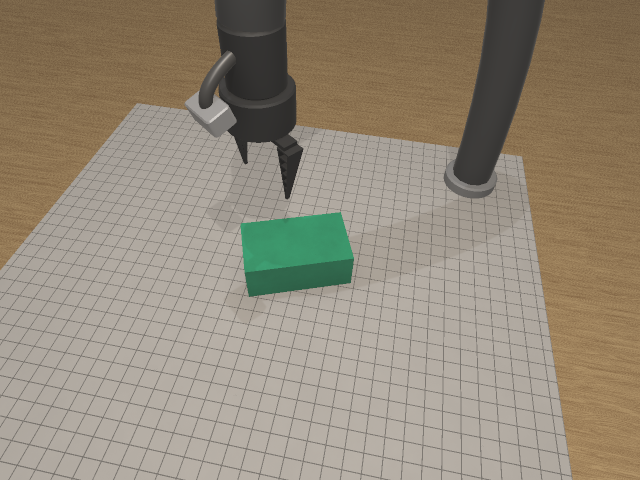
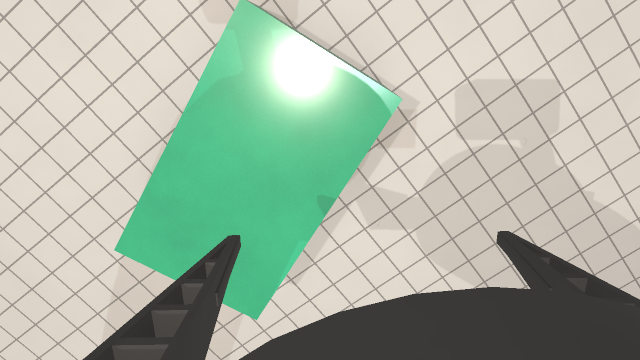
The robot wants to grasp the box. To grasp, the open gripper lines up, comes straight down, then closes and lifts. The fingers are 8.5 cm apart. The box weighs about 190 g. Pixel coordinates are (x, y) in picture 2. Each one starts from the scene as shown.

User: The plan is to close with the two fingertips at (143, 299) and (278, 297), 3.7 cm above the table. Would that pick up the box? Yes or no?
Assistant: No

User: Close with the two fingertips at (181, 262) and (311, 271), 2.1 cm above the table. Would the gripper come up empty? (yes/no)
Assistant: yes
